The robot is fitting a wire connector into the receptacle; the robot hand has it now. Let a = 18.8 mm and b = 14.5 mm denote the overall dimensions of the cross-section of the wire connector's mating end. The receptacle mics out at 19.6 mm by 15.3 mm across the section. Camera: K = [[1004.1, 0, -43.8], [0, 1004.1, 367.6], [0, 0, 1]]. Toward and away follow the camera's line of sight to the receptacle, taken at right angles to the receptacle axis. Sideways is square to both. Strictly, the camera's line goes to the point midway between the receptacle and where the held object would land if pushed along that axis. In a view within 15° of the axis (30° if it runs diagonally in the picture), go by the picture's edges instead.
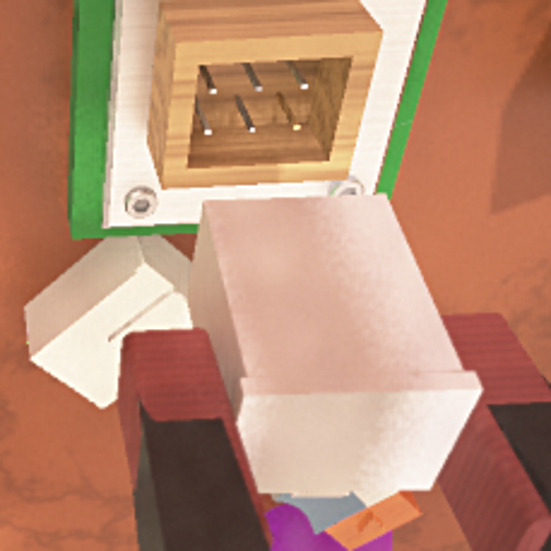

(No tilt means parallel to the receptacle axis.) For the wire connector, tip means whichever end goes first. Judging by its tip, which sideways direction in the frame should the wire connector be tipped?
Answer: Left
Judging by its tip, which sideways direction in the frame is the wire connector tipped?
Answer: Right
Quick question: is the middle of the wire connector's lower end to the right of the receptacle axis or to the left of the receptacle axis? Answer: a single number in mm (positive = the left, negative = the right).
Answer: 5.1
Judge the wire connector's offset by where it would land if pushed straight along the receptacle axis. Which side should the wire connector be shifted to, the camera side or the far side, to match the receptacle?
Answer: The far side, 3.5 mm.
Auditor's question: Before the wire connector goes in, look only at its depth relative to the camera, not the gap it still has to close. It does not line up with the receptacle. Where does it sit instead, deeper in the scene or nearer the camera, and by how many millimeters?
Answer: Nearer the camera, 3.5 mm
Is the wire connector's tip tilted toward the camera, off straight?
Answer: Yes.
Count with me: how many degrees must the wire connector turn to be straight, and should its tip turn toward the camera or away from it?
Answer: 4 degrees, away from the camera.
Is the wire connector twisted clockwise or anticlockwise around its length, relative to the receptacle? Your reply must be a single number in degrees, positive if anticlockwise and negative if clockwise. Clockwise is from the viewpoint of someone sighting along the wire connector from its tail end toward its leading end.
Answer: 0
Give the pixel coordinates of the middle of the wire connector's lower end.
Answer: [280, 247]
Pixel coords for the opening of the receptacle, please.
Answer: [266, 115]
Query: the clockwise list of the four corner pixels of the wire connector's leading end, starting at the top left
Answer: [202, 198], [384, 192], [350, 292], [186, 297]
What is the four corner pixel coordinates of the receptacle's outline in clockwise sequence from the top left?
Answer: [199, 65], [353, 56], [329, 161], [186, 169]
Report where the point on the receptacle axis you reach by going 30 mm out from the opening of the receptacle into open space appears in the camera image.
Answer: [334, 247]
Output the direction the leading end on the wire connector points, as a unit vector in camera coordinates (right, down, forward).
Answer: [0.01, -0.75, 0.67]
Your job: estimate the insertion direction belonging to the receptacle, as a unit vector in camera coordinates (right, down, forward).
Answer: [-0.02, -0.67, 0.74]
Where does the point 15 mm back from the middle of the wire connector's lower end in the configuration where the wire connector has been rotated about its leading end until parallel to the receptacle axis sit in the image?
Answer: [319, 335]
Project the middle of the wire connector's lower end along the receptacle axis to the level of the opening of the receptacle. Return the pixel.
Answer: [220, 113]
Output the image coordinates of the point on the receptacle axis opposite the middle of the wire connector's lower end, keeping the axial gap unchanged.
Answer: [334, 248]
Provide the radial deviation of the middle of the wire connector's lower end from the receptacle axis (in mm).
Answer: 6.1
